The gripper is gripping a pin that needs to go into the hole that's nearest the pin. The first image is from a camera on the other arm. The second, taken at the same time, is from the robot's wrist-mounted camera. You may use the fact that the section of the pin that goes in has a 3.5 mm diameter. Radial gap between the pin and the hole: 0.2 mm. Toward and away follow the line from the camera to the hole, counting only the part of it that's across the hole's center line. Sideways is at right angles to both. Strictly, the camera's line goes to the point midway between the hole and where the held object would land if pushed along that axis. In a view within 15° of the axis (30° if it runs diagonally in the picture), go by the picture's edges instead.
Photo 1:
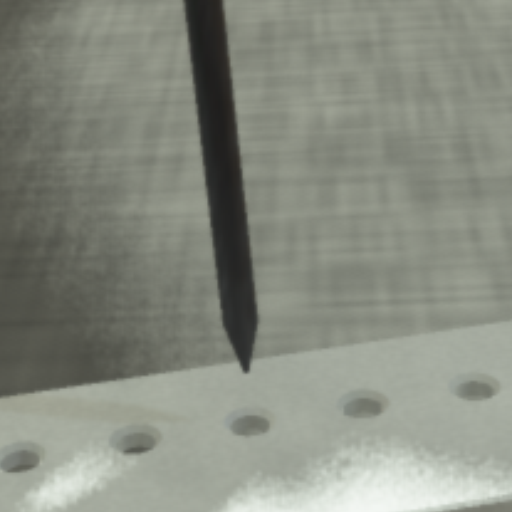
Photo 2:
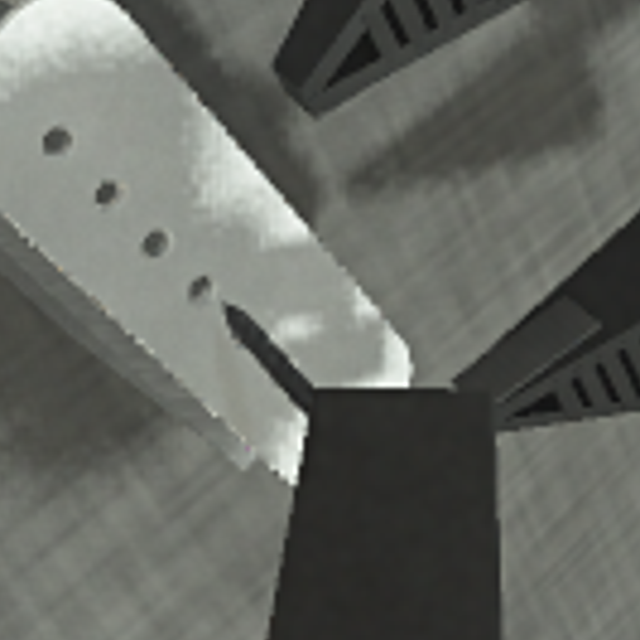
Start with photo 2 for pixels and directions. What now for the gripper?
Tilt the pin's back end 9° toward the top of the picture, pivoting on its tip. Then slide it straight in.
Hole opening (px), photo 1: [249, 421]
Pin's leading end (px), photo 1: [246, 372]
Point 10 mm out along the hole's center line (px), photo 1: [243, 334]
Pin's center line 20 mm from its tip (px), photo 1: [223, 172]
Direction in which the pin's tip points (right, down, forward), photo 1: [0.12, 0.91, 0.40]
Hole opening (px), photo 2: [203, 290]
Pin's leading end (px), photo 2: [223, 303]
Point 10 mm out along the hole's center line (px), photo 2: [238, 314]
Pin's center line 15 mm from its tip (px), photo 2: [268, 354]
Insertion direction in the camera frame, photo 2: [-0.69, -0.30, 0.66]
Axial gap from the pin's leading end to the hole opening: 5.8 mm
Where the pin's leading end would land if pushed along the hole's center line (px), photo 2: [203, 290]
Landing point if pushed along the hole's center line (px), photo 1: [250, 421]

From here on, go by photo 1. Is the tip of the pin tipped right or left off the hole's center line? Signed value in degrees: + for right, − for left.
2

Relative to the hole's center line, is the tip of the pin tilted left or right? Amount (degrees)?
2° right

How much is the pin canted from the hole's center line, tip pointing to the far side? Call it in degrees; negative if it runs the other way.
-9

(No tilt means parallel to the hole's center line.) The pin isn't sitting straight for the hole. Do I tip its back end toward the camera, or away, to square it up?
Toward
